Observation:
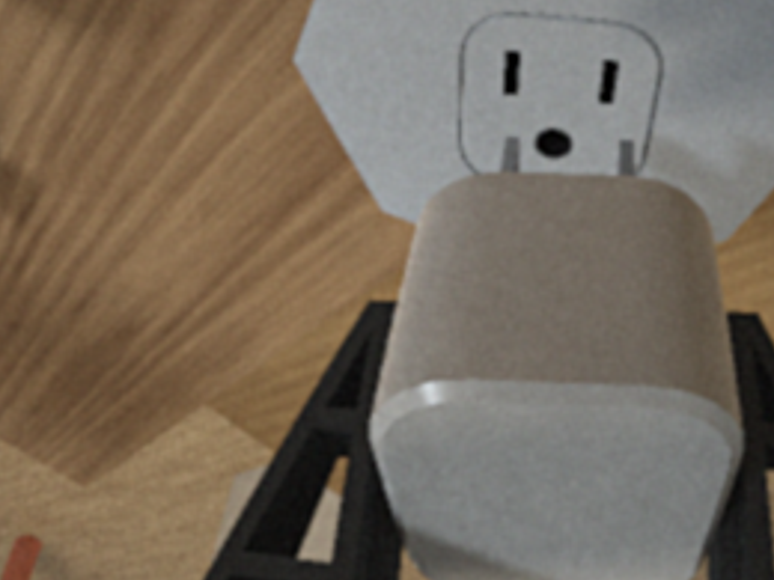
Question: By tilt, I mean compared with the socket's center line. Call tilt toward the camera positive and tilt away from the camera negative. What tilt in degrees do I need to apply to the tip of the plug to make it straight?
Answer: +2°

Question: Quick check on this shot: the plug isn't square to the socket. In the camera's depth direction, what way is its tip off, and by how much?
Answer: Away from the camera, 2°

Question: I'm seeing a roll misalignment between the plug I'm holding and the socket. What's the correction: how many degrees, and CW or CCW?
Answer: 4° CW

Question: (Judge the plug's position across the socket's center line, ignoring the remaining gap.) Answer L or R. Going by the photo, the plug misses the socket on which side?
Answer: R

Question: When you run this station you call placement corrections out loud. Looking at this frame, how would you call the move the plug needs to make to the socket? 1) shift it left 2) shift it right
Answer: 1

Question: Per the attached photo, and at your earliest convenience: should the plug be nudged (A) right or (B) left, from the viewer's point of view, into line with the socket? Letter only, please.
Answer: B
